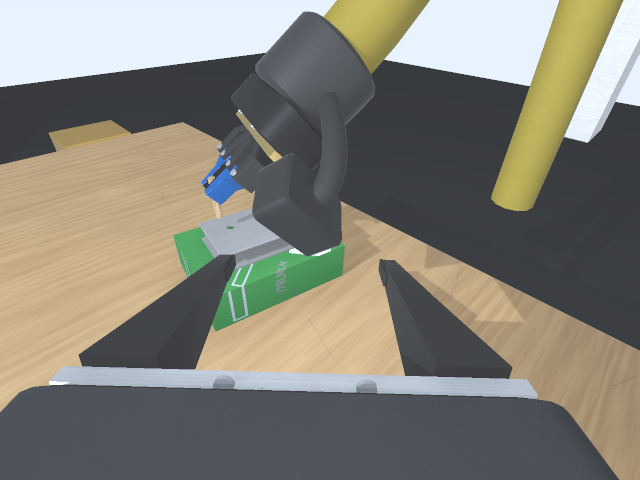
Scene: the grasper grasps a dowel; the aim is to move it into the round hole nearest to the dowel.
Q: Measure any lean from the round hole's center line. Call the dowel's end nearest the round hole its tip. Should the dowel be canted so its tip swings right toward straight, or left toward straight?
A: Left
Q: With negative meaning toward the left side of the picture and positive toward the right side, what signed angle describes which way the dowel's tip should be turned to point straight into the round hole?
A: -2°
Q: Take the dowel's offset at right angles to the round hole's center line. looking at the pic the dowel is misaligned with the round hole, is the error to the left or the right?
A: to the left
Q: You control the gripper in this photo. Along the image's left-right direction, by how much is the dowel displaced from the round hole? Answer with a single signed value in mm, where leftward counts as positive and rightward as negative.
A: +7 mm
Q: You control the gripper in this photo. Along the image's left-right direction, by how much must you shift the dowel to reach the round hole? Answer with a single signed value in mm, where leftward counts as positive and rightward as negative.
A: -7 mm
